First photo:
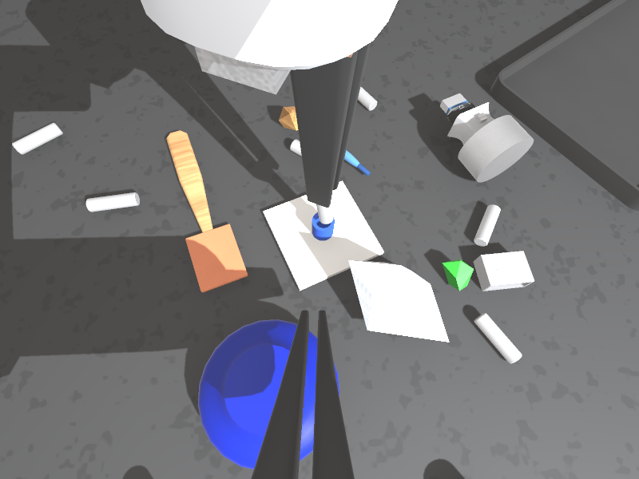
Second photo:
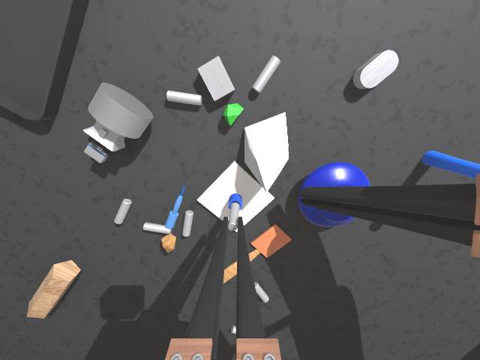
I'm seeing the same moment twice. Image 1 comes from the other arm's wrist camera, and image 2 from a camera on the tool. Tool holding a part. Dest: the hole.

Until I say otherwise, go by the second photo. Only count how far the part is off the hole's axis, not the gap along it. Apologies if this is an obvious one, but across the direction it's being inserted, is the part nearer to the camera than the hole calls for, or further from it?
nearer
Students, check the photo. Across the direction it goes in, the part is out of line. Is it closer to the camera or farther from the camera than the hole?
Closer
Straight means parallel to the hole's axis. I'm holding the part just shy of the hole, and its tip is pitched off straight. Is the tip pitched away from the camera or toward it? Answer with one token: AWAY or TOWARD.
TOWARD
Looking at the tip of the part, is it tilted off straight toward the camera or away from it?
Toward
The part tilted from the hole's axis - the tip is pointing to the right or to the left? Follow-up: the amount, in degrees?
3° right
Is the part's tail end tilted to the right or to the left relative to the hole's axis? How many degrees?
3° left
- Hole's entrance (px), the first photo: (323, 220)
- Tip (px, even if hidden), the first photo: (326, 218)
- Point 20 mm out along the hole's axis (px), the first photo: (324, 204)
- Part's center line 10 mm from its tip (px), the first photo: (324, 209)
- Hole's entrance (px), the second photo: (235, 205)
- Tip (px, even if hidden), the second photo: (235, 205)
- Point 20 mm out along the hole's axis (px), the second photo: (234, 215)
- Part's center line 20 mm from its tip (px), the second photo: (233, 218)
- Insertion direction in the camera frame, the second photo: [0.00, -0.35, 0.94]
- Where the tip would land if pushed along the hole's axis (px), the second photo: (235, 203)
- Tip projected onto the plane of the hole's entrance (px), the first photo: (326, 221)
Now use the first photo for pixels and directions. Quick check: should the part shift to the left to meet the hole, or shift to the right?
It should shift to the left.
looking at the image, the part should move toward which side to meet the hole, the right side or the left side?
the left side
